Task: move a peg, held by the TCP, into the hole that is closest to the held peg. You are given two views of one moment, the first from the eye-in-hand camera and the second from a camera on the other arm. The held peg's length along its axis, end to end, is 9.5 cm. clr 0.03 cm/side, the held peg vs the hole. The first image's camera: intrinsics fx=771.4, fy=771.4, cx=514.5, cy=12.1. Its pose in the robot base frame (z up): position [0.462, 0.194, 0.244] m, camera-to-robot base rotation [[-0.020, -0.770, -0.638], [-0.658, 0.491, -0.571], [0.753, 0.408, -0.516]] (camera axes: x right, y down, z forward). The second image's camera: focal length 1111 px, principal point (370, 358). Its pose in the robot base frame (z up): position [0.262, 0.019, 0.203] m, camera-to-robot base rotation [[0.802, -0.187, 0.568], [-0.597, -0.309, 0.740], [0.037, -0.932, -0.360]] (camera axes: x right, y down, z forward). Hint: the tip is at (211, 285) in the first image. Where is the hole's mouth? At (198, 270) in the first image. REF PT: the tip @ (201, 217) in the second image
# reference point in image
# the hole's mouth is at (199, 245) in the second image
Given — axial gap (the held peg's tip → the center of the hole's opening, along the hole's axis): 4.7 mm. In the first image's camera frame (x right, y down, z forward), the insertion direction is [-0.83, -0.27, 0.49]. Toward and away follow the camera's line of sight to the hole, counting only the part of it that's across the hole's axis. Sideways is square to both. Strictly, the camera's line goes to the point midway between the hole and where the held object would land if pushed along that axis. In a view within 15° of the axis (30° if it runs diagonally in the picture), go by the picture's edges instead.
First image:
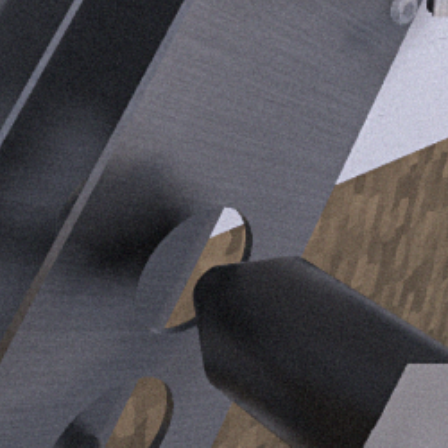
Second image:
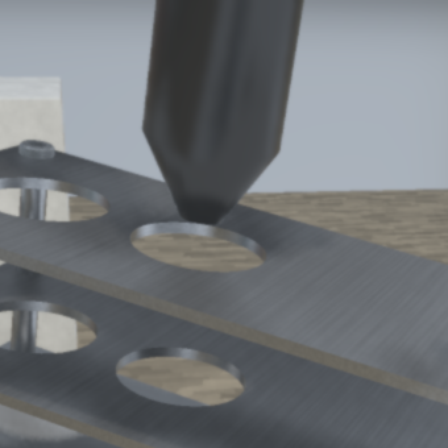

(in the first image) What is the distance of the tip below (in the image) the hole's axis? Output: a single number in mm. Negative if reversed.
0.8
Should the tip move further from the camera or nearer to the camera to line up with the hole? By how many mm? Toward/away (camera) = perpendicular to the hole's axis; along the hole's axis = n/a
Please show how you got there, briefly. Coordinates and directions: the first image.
The first image: tip at (211, 285), hole at (198, 270)
The second image: tip at (201, 217), hole at (199, 245)
Let g be the gap along the axis, d the offset away from the first image's camera, and s the offset downward in the first image
s ≈ 0.8 mm
In the first image it looks 3.3 mm out along the axis: 0.75 g + 0.66 d = 3.3
In the second image it looks 4.7 mm out along the axis: 0.94 g - 0.24 d + 0.23 s = 4.7
Solving: g = 4.7 mm, d = -0.4 mm
Answer: Further, 0.4 mm
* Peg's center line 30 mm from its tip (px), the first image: (341, 376)
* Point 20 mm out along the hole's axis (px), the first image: (278, 325)
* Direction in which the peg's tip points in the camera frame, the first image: [-0.83, -0.27, 0.49]
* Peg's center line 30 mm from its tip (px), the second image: (226, 30)
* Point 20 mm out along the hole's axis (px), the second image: (215, 126)
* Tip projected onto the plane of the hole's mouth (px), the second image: (197, 244)
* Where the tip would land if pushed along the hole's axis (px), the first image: (193, 273)
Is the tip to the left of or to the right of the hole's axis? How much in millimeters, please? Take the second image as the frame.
Left, 0.3 mm
